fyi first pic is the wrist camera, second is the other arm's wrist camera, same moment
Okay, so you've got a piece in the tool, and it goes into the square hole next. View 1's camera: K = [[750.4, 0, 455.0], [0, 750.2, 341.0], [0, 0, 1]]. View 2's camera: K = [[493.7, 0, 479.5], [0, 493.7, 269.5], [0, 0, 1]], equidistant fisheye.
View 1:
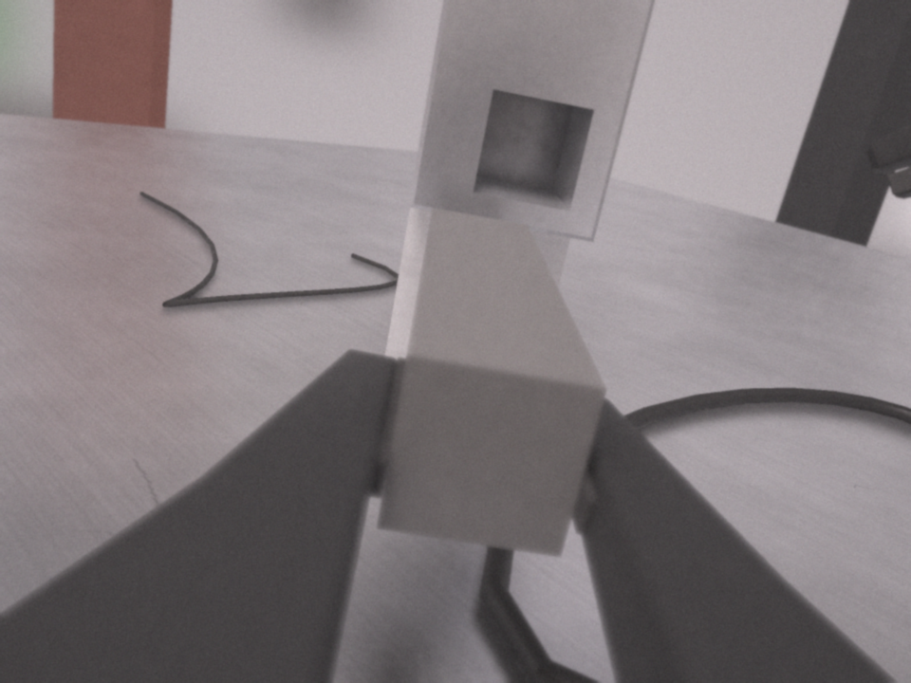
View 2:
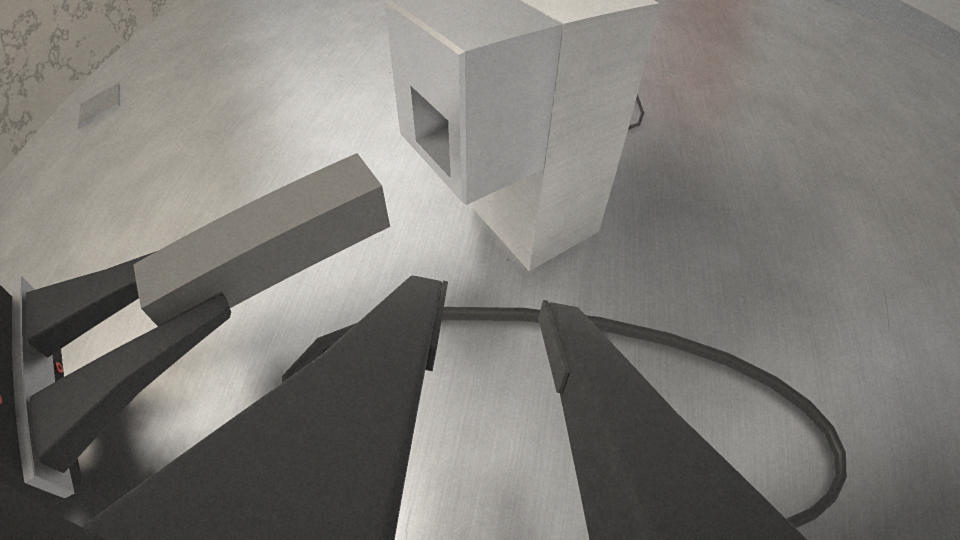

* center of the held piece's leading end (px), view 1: [471, 263]
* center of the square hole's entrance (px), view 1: [532, 151]
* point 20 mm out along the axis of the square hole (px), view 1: [542, 161]
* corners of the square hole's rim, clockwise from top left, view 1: [493, 89], [594, 109], [569, 211], [472, 192]
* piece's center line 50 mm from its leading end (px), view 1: [477, 340]
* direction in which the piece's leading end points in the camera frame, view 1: [0.00, -0.33, 0.94]
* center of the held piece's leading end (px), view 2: [373, 189]
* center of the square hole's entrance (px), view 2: [430, 131]
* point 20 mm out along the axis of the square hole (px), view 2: [373, 155]
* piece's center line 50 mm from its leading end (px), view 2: [245, 252]
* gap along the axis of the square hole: 19 mm
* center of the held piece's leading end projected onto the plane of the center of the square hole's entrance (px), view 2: [420, 168]
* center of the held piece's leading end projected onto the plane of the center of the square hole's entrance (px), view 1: [469, 244]
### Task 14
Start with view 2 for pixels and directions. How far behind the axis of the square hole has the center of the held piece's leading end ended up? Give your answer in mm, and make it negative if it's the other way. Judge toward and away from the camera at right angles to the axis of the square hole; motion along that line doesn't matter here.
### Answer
24
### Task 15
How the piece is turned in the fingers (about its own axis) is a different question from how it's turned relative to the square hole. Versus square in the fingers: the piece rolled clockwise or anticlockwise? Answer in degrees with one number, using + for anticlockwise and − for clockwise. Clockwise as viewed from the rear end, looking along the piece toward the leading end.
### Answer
1
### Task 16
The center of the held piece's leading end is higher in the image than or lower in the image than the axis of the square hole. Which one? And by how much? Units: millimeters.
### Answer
lower, 10 mm
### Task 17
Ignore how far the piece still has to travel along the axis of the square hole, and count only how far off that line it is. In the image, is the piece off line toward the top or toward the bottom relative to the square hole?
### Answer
Toward the bottom
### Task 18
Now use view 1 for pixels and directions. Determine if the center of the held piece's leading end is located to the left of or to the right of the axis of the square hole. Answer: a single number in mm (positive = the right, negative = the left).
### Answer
-14
